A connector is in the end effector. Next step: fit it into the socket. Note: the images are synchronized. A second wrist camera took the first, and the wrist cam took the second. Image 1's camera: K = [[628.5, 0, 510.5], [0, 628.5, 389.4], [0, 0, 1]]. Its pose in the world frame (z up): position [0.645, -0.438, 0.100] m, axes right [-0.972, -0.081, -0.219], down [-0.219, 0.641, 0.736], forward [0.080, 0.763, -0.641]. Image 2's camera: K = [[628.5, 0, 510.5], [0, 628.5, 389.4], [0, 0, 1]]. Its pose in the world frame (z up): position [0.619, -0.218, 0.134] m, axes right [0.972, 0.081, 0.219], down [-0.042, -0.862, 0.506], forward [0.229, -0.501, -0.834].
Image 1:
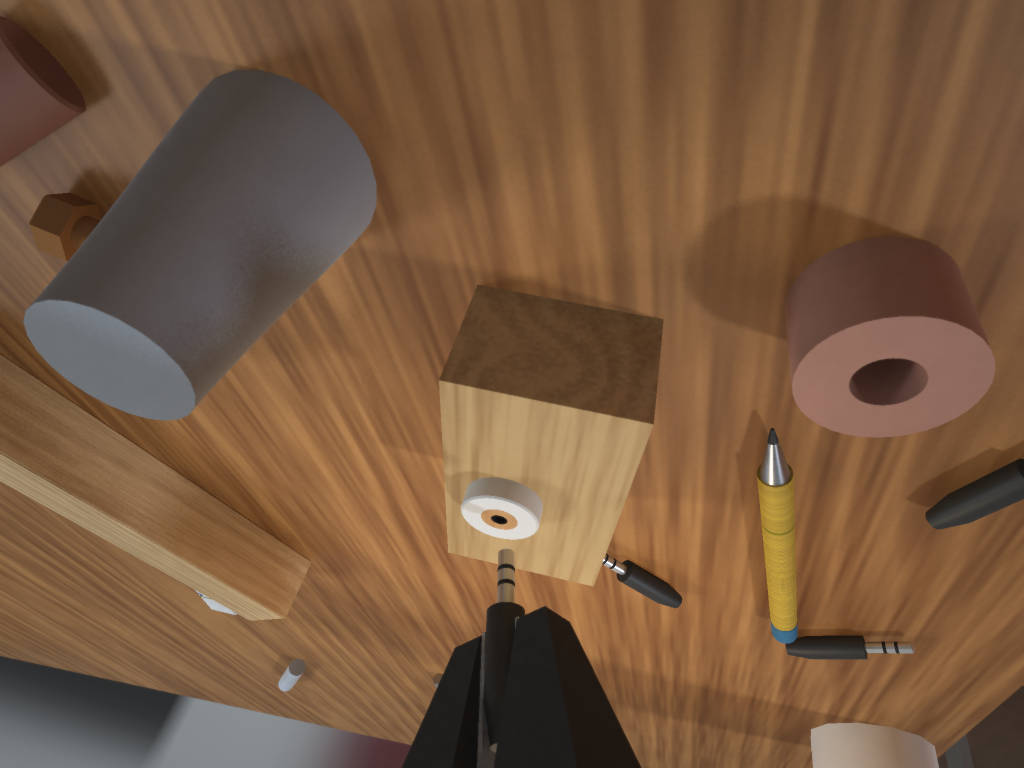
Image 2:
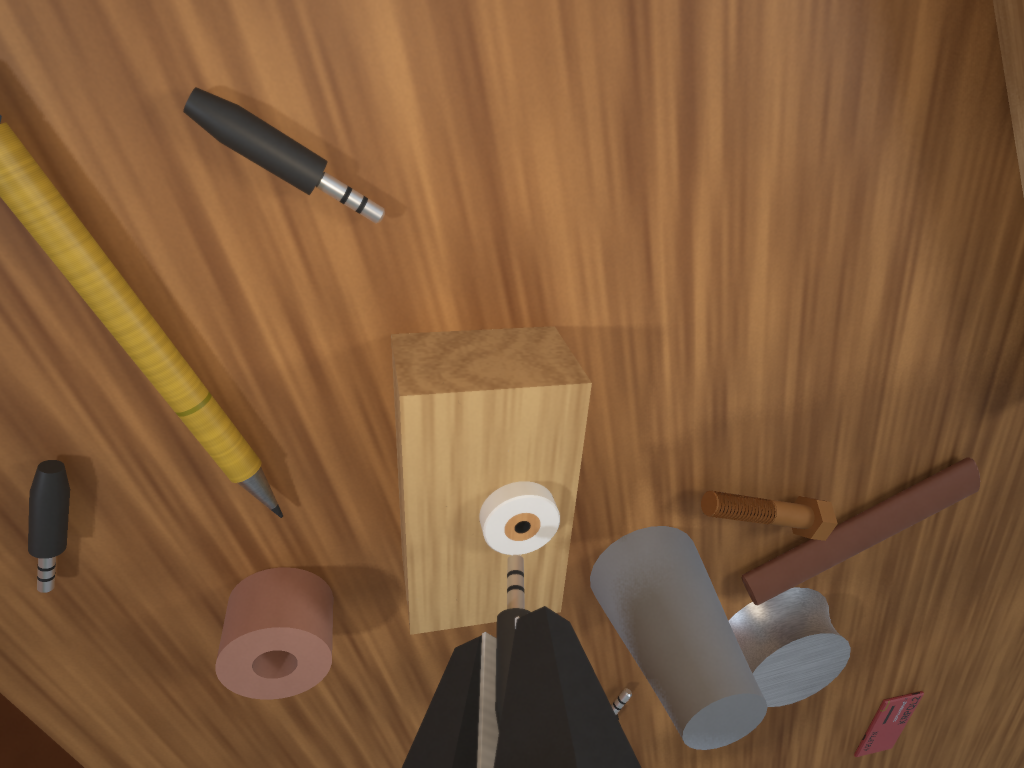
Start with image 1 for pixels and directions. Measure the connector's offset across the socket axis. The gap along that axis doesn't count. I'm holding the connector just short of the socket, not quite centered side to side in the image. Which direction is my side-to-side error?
Rightward.

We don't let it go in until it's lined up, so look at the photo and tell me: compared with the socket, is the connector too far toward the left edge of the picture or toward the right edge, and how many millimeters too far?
Toward the right edge, 3.2 mm

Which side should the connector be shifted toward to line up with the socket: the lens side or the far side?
the far side

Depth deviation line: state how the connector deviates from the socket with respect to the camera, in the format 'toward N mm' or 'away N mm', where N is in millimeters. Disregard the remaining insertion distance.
toward 1.5 mm

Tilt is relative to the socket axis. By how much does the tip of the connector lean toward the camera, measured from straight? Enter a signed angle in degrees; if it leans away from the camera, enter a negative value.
-11°

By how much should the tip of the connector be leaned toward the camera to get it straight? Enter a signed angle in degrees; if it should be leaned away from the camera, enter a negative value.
11°

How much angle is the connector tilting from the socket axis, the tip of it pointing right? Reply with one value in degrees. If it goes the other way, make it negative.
-11

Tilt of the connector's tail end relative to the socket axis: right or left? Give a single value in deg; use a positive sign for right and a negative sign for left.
11

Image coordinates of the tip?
(506, 551)

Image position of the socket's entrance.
(499, 519)

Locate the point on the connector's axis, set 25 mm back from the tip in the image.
(505, 668)

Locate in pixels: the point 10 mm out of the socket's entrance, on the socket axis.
(488, 560)

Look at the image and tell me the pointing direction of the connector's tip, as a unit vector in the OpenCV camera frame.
[0.00, -0.64, 0.77]

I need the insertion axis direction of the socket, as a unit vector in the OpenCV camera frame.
[0.22, -0.74, 0.64]

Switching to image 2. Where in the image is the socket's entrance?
(522, 527)

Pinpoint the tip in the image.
(515, 557)

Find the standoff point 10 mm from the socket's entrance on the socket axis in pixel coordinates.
(533, 559)

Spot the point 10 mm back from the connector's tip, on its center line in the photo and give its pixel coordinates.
(515, 600)

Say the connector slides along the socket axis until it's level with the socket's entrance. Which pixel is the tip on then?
(507, 532)

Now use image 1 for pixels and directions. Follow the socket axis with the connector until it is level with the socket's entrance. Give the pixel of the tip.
(514, 520)

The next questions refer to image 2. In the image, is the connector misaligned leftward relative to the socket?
Yes

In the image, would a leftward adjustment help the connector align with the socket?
No
